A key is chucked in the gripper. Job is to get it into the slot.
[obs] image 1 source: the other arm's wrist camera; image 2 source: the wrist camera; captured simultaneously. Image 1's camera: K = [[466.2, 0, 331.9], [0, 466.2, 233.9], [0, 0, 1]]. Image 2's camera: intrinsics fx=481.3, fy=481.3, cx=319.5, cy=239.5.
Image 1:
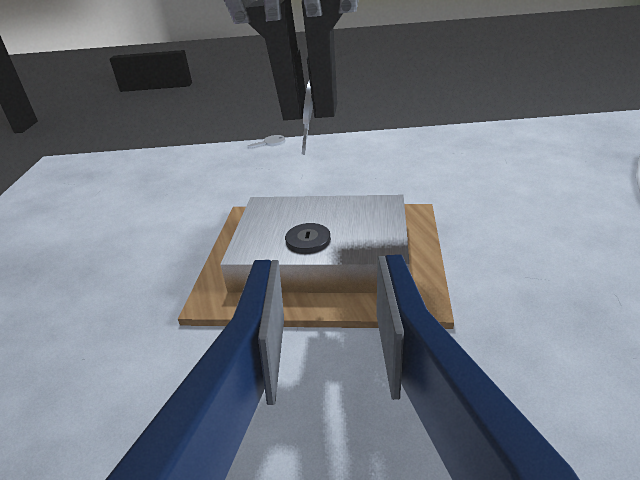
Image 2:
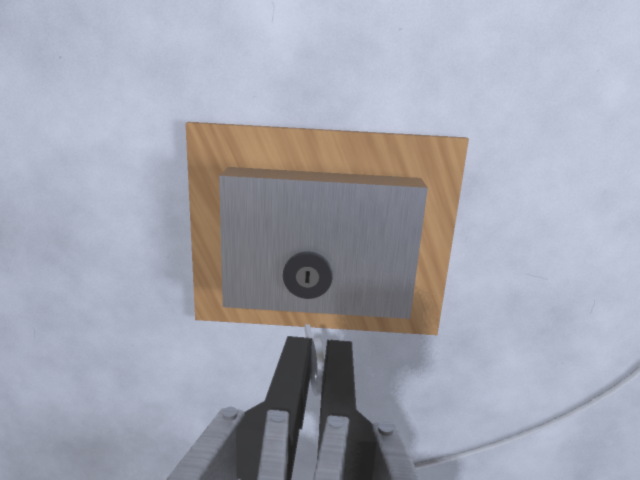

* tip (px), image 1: [303, 153]
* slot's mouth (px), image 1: [307, 235]
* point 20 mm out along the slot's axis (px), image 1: [304, 207]
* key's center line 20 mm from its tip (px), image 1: [307, 119]
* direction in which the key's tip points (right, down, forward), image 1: [-0.14, 0.81, 0.57]
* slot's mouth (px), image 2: [307, 277]
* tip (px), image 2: [306, 327]
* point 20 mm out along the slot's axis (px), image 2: [305, 293]
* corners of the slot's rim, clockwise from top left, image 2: [305, 270], [309, 271], [309, 283], [305, 283]
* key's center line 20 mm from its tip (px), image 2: [312, 352]
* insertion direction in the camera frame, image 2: [0.04, -0.36, 0.93]
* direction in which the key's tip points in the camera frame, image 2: [-0.17, -0.36, 0.92]
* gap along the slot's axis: 54.2 mm
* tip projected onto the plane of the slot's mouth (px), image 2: [312, 276]
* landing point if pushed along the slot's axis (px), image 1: [312, 234]

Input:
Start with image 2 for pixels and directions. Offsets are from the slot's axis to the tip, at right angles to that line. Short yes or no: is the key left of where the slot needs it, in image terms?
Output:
No

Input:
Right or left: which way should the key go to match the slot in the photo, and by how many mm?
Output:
Left, 2.7 mm

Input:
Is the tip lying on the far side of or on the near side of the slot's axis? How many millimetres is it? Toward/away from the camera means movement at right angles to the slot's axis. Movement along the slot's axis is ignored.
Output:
0.7 mm to the near side

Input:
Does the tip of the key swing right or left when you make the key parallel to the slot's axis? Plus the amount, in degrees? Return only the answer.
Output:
12° right

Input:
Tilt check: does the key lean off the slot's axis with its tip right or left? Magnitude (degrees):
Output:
12° left
